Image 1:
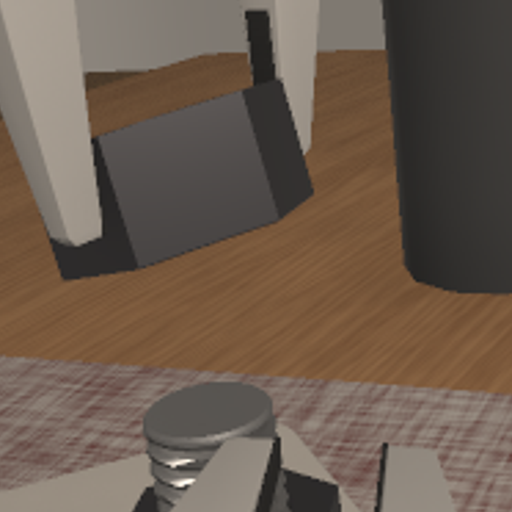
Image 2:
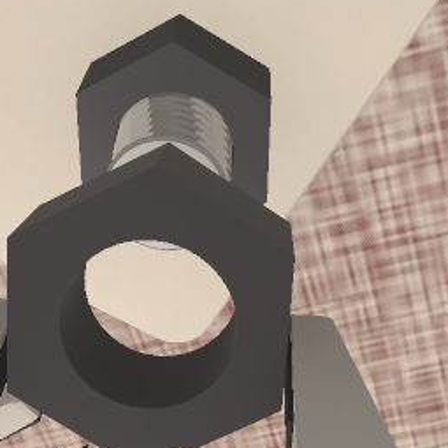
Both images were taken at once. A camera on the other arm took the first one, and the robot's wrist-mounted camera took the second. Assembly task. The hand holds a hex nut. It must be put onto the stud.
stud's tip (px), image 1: [206, 408]
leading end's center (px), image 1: [190, 236]
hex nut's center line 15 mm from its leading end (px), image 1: [163, 149]
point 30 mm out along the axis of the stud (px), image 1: [180, 242]
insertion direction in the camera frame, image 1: [0.06, 0.89, 0.45]
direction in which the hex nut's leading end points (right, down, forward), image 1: [0.25, 0.91, 0.33]
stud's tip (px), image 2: [165, 196]
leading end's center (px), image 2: [162, 283]
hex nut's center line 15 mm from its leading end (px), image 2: [152, 313]
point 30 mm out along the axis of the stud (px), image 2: [150, 278]
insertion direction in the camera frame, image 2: [-0.01, -0.50, 0.86]
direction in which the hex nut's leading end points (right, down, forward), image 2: [-0.01, -0.29, 0.96]
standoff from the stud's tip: 30.5 mm
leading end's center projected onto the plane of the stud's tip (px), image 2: [176, 199]
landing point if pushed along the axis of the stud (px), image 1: [216, 404]
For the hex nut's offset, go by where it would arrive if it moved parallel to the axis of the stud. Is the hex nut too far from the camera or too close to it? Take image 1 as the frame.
Too far from the camera, by 0.9 mm.
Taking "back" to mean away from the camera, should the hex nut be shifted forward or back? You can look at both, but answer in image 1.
forward
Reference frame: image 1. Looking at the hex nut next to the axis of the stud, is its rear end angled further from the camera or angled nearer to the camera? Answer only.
further
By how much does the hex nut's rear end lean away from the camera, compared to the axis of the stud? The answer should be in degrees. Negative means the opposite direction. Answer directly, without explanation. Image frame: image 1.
+10
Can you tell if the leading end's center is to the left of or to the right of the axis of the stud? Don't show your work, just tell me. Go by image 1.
right
